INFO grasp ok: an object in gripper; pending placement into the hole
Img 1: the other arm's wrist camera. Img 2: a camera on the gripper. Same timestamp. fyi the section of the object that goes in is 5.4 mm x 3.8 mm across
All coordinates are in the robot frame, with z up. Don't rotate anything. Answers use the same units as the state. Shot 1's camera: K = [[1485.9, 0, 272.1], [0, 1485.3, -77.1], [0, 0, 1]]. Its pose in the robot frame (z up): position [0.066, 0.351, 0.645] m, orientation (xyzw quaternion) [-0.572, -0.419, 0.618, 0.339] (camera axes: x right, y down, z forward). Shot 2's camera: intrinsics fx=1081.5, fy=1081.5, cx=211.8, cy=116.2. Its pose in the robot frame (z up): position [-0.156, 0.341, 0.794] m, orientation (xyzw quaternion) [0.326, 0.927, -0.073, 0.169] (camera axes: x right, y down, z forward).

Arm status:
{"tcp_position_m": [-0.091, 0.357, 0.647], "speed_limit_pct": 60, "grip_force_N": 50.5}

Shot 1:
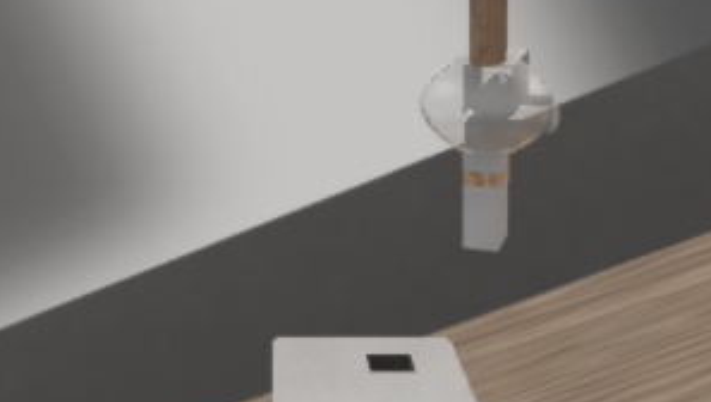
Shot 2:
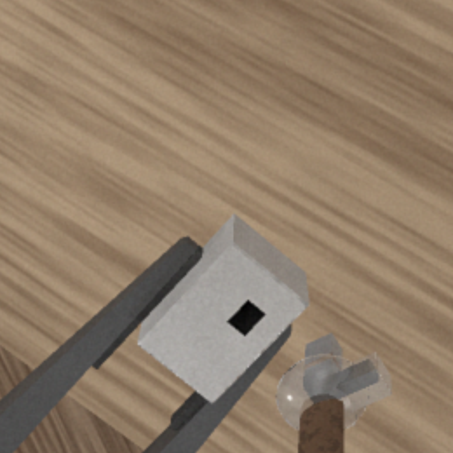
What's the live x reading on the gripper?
-0.091 m

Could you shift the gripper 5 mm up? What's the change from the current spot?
[0.000, 0.000, 0.005]

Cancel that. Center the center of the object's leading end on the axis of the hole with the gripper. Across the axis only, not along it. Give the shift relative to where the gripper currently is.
[0.010, -0.009, 0.005]
